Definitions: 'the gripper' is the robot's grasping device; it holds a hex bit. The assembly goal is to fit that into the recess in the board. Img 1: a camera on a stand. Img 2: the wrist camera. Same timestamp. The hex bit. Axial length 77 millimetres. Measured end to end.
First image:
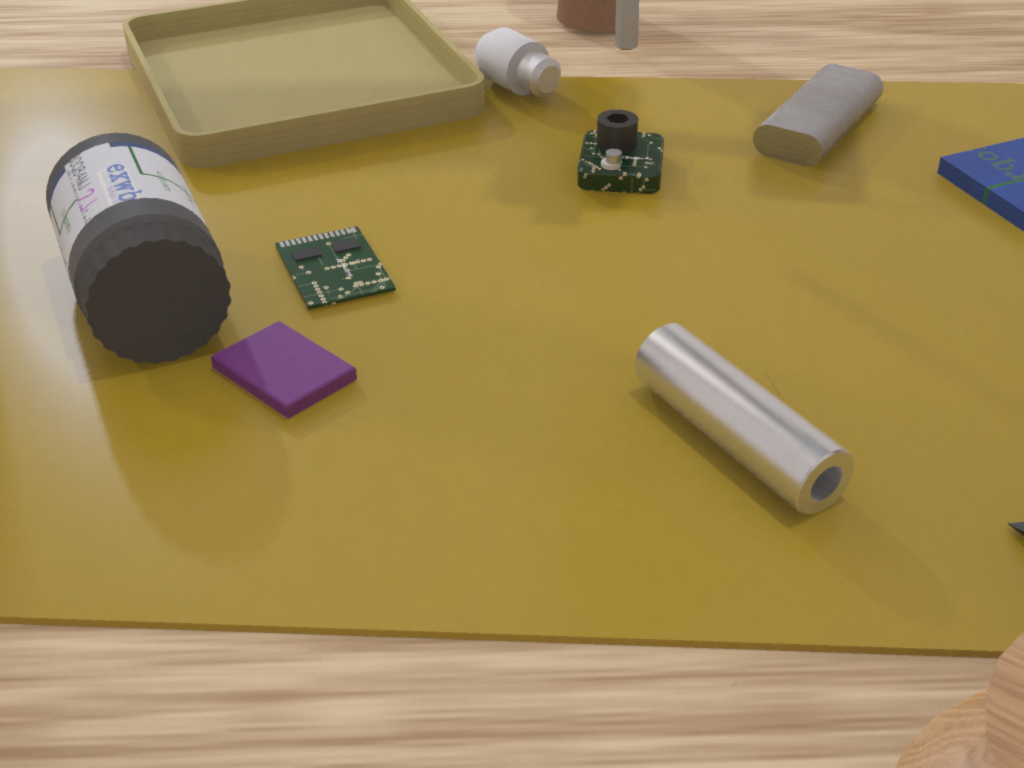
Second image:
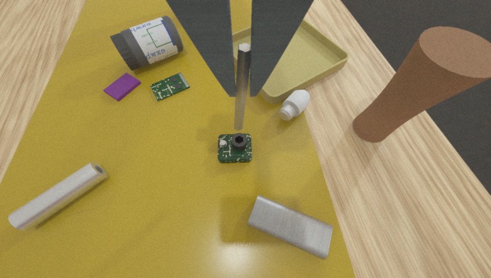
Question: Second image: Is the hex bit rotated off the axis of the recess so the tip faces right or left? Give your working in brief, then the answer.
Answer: Tip at (238, 127)
50 mm back along its center line: (241, 85)
If it were straight, that would be at (235, 86)
The difference has a component of 6.7 px right
At about 1.58 px/mm, that's 6.7 / 1.58 = 4.2 mm
Its top leans asin(4.2 / 50) = 5° that way, so its tip points left
Answer: Left
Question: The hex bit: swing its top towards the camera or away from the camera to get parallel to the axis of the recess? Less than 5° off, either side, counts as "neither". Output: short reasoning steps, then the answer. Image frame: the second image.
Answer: If it were straight, the hex bit would be seen about 31° from end-on
It's seen about 32° from end-on
Its top leans 32 - 31 = 1° away from the camera, so its tip points towards the camera
Answer: neither
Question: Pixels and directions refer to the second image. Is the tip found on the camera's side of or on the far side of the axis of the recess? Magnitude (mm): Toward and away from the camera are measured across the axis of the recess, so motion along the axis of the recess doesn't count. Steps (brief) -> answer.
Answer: The second image: tip at (238, 127), recess at (239, 139)
The first image: tip at (626, 47), recess at (617, 118)
Let g be the gap along the axis, d the offset away from the second image's camera, and s the offset to the right in the second image
s ≈ -0.1 mm
In the second image it looks 11.0 mm out along the axis: 0.45 g + 0.89 d = 11.0
In the first image it looks 25.5 mm out along the axis: 0.9 g + 0.43 s = 25.5
Solving: g = 28.4 mm, d = -2.0 mm
Answer: 2.0 mm to the camera's side
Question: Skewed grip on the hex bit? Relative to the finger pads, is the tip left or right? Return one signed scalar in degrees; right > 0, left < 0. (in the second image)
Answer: -5
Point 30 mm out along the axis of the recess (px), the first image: (621, 42)
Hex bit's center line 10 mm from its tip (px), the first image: (627, 20)
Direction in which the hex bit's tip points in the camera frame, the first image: [0.02, 0.85, 0.53]
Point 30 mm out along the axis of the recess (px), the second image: (238, 124)
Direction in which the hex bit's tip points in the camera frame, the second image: [-0.08, 0.48, 0.88]
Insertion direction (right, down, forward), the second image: [0.00, 0.45, 0.89]
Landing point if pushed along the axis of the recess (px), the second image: (239, 141)
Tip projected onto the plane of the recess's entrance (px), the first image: (623, 118)
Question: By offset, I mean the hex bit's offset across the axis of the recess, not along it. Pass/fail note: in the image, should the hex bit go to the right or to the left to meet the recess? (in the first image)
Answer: To the left
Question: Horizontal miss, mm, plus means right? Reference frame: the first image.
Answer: 2.0 mm
